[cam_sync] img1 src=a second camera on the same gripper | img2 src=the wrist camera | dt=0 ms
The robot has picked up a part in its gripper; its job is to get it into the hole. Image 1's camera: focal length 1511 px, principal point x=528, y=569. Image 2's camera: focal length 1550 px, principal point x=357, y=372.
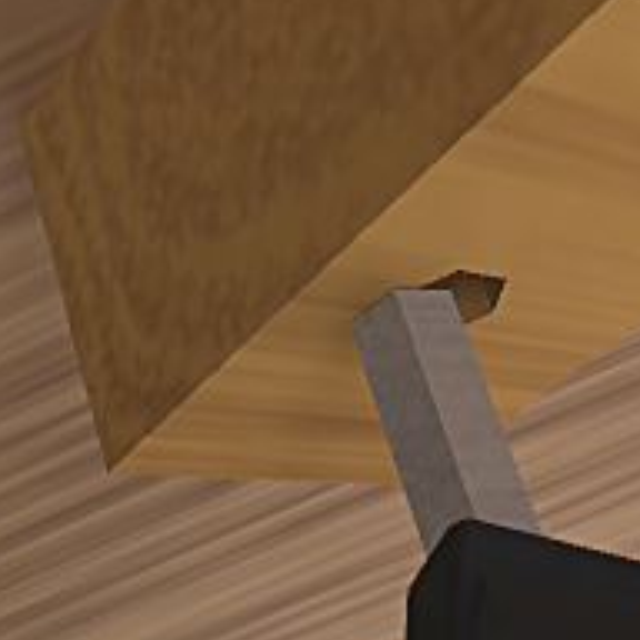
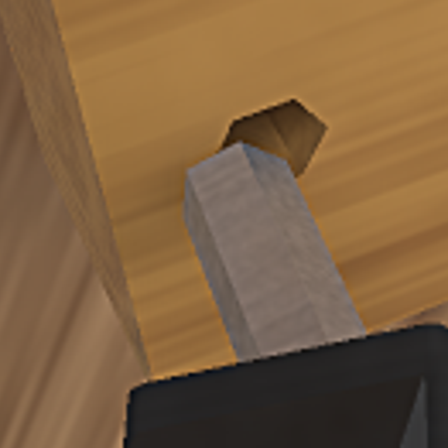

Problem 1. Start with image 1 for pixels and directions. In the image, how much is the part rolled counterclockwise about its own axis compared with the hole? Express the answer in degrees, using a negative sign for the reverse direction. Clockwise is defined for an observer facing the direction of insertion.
+16
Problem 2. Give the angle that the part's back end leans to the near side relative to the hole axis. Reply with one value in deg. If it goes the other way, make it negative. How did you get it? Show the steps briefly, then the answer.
If it were straight, the part would be seen about 63° from end-on
It's seen about 55° from end-on
Its back end leans 63 - 55 = 8° to the near side, so its tip points to the far side
Answer: +8
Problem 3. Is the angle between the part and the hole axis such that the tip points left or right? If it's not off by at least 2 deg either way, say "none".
none
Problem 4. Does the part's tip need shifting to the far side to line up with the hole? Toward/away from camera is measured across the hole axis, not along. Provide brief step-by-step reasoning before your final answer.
Image 1: tip at x=402, y=319, hole at x=446, y=305
Image 2: tip at x=232, y=184, hole at x=269, y=148
Let g be the gap along the axis, d the offset away from image 1's camera, and s the offset to the right in image 1
s ≈ -3.3 mm
In image 1 it looks -0.1 mm out along the axis: 0.89 g + 0.45 d + 0.01 s = -0.1
In image 2 it looks -3.6 mm across the axis (right is positive): 0.55 d + 0.84 s = -3.6
Solving: g = 0.7 mm, d = -1.5 mm
Answer: yes
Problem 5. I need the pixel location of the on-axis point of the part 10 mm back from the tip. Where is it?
x=443, y=432
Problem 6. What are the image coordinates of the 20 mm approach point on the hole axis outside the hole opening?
x=531, y=554
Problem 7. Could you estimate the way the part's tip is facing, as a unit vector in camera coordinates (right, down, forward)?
[-0.31, -0.85, 0.42]
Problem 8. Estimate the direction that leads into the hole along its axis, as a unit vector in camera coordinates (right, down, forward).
[-0.31, -0.91, 0.28]
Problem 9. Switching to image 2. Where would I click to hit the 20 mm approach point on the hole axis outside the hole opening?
x=385, y=350
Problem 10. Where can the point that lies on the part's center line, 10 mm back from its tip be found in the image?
x=271, y=275
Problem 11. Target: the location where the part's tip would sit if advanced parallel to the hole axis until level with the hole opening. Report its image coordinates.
x=228, y=177
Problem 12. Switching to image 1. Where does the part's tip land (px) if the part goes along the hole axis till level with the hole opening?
x=400, y=310
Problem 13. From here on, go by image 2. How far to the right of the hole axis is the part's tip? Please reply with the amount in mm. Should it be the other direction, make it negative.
-3.6
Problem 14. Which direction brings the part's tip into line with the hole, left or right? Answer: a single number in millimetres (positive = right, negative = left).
+3.6
